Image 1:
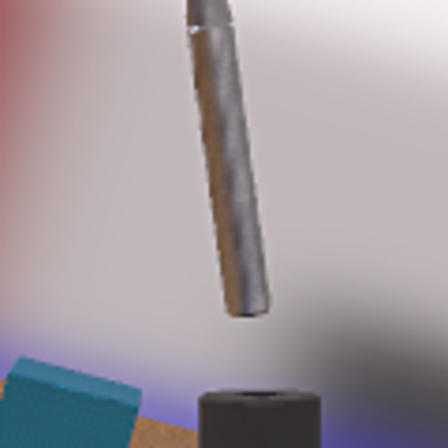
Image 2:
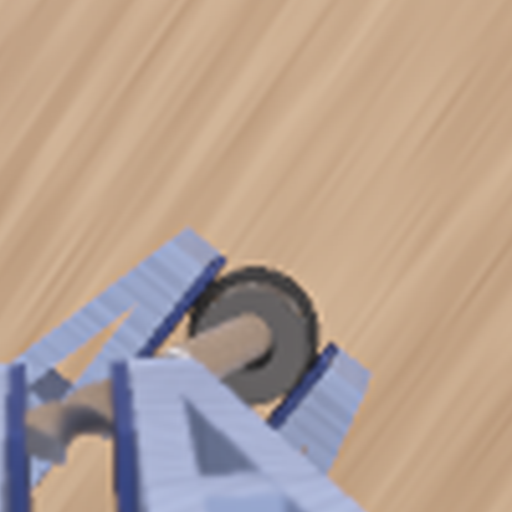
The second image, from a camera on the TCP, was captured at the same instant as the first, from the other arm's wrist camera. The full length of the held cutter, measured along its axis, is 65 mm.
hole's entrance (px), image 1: [260, 394]
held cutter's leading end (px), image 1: [249, 313]
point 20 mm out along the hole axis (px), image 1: [261, 193]
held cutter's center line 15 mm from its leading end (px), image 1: [229, 166]
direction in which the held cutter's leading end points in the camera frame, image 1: [0.13, 0.96, 0.27]
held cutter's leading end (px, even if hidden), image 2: [249, 336]
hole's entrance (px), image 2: [250, 348]
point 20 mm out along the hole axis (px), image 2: [247, 365]
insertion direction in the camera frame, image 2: [0.07, -0.03, 1.00]
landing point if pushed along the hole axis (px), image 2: [250, 331]
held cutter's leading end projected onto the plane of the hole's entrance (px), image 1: [249, 393]

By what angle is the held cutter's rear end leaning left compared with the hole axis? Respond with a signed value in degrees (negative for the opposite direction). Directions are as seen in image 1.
8.0

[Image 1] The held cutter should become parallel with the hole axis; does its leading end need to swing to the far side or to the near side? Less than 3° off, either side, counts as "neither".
near side
